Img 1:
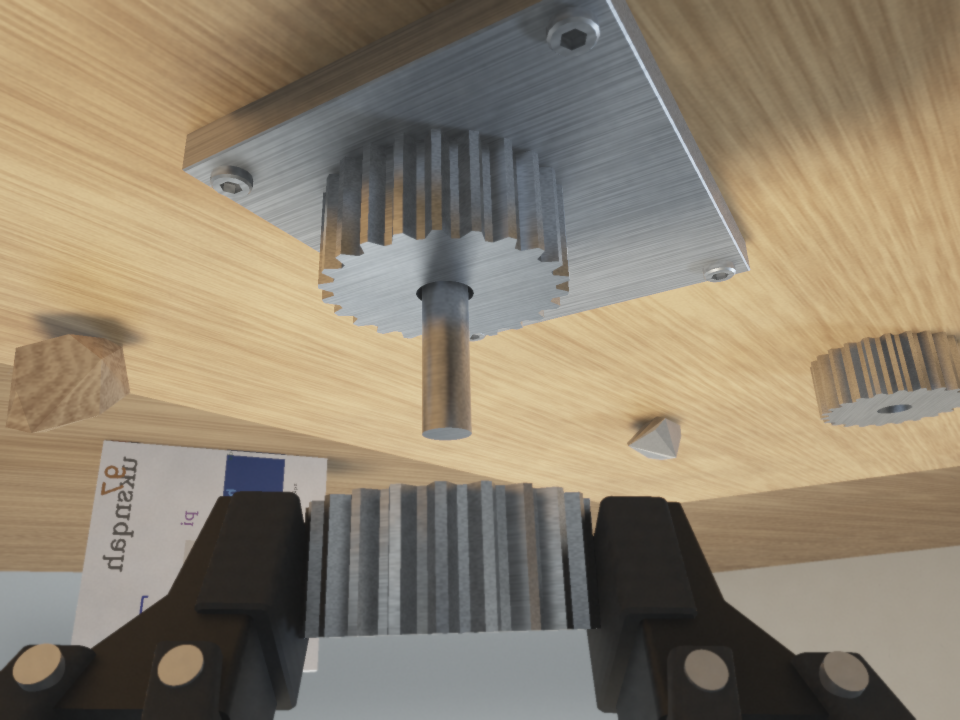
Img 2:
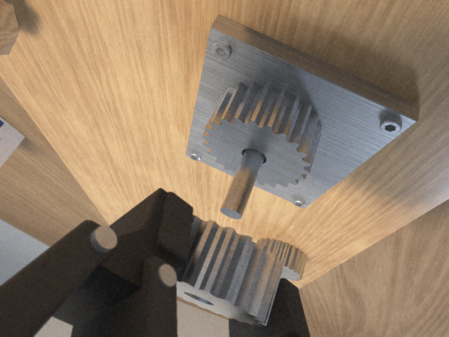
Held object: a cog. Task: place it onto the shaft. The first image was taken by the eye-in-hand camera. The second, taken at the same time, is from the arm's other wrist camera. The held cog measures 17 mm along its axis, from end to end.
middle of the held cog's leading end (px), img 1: [449, 508]
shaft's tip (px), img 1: [446, 434]
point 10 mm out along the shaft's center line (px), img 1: [447, 498]
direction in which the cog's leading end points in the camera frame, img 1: [-0.03, -0.93, 0.36]
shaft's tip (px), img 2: [230, 213]
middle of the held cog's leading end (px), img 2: [220, 245]
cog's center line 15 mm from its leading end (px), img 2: [202, 290]
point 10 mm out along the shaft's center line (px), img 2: [220, 240]
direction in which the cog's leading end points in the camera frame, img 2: [0.36, -0.82, 0.45]
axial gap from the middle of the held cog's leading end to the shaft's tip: 11.5 mm
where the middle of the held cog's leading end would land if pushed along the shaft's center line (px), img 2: [232, 213]
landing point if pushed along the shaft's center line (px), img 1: [448, 433]
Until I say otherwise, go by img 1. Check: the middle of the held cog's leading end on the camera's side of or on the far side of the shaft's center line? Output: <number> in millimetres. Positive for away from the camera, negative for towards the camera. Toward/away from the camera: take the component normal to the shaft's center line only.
-0.7
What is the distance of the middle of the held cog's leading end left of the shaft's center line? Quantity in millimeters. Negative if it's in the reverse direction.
-0.2
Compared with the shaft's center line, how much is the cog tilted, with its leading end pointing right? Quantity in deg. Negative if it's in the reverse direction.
0
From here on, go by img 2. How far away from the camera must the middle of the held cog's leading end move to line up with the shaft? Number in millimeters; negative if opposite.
0.5
